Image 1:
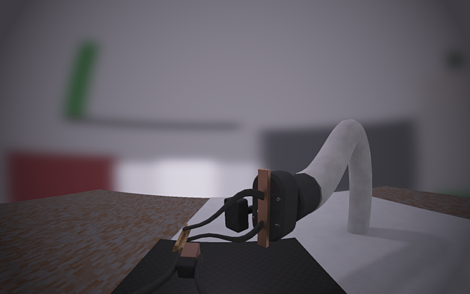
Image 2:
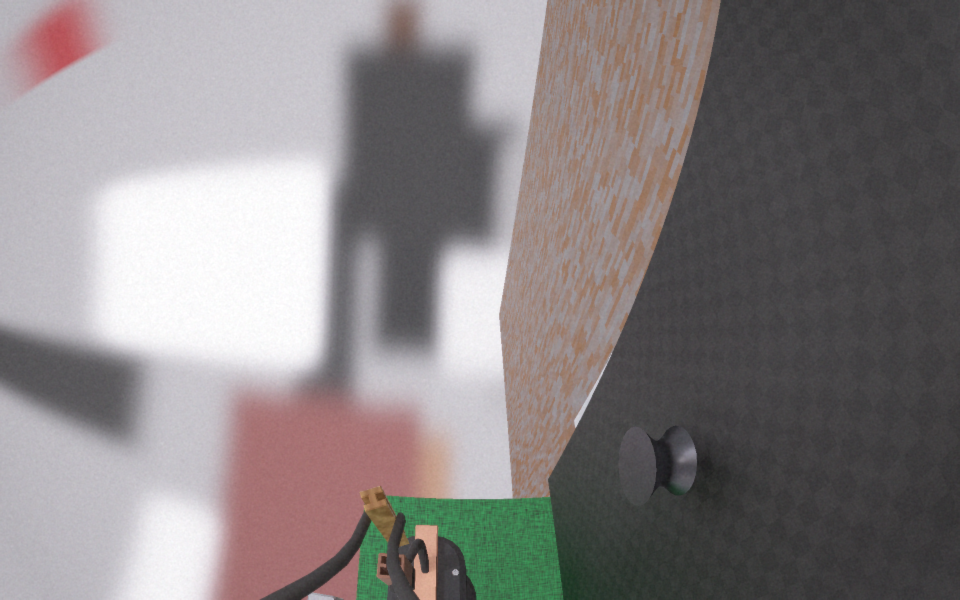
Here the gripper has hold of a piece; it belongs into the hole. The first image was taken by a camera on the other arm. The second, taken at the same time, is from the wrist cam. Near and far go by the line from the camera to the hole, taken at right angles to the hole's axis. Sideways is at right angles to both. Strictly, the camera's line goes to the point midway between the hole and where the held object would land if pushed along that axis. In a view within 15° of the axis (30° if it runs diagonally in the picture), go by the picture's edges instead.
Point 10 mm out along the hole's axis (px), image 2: [385, 560]
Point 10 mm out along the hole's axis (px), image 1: [194, 242]
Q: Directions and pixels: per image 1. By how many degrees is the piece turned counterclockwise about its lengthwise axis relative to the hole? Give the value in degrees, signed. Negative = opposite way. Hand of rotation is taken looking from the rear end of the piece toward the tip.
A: 23
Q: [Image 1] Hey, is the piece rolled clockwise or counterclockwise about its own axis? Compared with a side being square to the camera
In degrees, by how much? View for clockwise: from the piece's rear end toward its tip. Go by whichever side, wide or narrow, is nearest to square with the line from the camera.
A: Can't tell exactly from this view: probably between 7 degrees clockwise and 24 degrees counterclockwise. I'd look again from closer, or from another side.
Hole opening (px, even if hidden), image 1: [192, 248]
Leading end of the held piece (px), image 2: [398, 538]
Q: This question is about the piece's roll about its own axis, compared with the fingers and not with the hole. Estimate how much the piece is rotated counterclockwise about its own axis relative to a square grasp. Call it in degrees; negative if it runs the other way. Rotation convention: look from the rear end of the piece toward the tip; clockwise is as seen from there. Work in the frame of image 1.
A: 23
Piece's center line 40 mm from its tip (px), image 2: [376, 504]
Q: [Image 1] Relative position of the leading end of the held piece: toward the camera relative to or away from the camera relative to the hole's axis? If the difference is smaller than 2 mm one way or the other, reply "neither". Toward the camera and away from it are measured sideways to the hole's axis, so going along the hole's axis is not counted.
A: Away
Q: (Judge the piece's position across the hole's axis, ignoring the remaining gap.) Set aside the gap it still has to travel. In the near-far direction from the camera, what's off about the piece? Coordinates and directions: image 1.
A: It's too far from the camera.
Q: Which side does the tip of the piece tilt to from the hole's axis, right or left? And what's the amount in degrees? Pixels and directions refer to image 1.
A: 0 degrees
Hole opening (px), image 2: [390, 565]
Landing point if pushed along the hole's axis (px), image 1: [177, 250]
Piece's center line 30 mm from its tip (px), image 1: [185, 233]
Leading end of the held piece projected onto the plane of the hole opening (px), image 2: [398, 538]
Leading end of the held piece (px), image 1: [177, 250]
